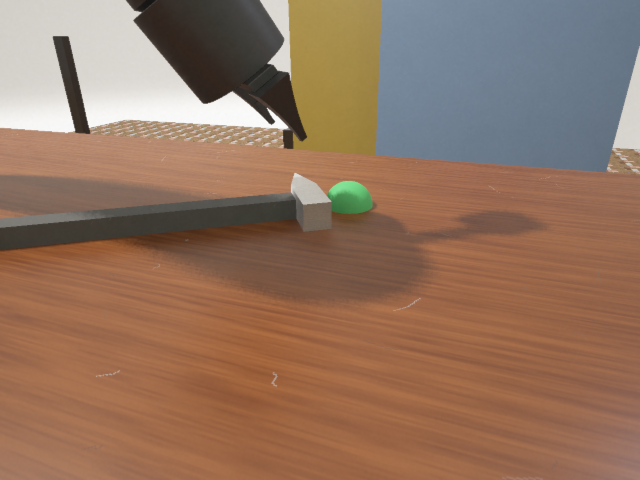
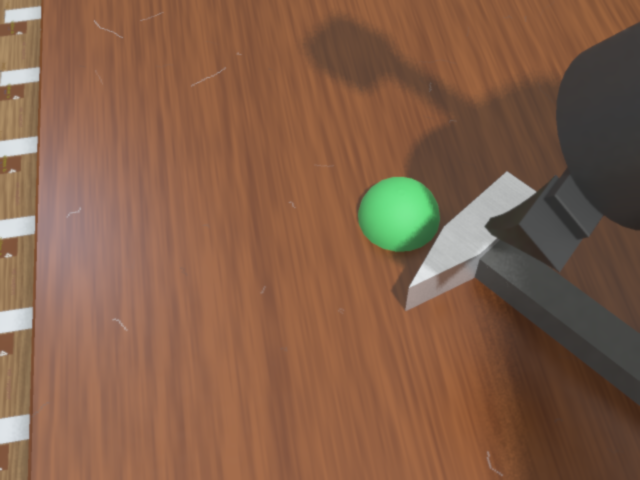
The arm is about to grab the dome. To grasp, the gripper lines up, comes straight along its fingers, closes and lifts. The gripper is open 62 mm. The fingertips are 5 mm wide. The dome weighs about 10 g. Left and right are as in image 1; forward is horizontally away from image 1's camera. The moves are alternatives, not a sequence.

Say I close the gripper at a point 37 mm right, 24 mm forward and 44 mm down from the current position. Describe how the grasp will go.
The fingers miss it, and close on air.

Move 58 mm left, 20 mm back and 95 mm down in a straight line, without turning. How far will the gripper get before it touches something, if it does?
About 80 mm

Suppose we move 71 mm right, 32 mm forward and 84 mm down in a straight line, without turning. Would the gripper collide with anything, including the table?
Yes.
